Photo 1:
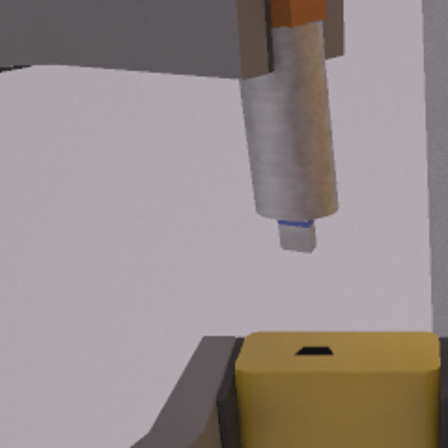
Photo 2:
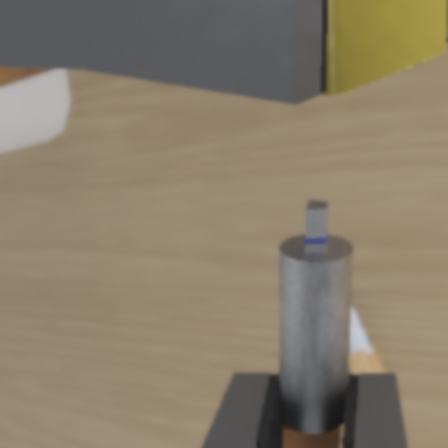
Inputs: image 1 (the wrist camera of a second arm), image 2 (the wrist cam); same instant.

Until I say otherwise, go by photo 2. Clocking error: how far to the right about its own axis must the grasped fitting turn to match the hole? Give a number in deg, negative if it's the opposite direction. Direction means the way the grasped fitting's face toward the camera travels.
-28.1

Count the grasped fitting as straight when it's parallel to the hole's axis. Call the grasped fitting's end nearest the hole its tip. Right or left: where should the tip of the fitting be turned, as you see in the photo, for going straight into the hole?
left

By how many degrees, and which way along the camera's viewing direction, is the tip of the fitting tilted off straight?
1.8° away from the camera

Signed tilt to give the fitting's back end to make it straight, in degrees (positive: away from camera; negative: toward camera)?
+1.8°
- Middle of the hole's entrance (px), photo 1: [315, 350]
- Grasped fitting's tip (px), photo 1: [301, 248]
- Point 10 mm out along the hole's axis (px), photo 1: [312, 285]
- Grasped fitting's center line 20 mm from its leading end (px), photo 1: [284, 98]
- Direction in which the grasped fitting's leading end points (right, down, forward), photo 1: [0.05, 0.88, 0.46]
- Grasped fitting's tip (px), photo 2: [317, 204]
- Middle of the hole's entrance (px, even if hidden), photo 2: [329, 71]
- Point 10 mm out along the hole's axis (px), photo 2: [331, 156]
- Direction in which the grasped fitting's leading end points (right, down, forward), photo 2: [0.03, -0.87, -0.49]
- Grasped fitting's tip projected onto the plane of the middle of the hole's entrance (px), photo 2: [312, 72]
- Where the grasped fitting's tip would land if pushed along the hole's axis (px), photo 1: [307, 355]

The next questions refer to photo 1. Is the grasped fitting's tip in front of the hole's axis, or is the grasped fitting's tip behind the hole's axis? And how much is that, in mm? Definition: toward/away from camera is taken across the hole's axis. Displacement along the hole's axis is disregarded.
In front, 1.5 mm

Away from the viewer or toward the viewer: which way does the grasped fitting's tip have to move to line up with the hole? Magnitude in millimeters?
Away, 1.5 mm
